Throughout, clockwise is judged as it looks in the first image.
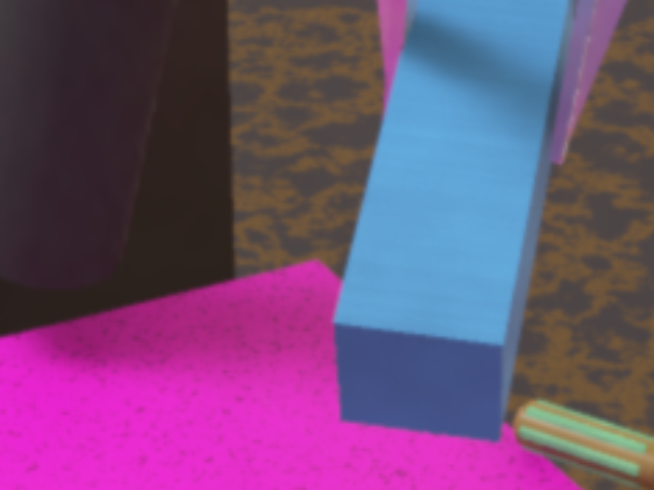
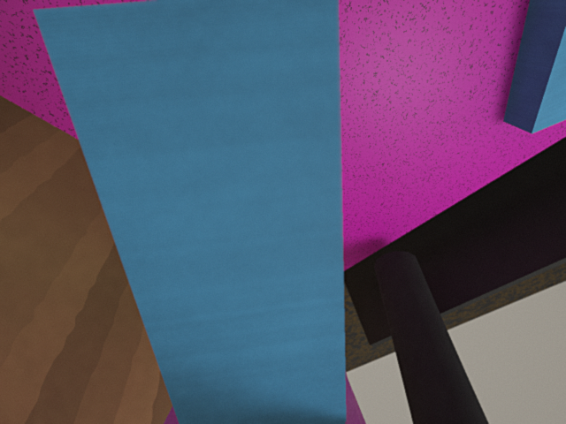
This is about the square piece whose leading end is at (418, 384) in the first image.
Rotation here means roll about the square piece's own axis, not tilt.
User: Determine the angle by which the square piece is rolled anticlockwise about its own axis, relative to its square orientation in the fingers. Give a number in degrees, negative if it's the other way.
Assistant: 4.8
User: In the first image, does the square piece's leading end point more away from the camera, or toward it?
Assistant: toward
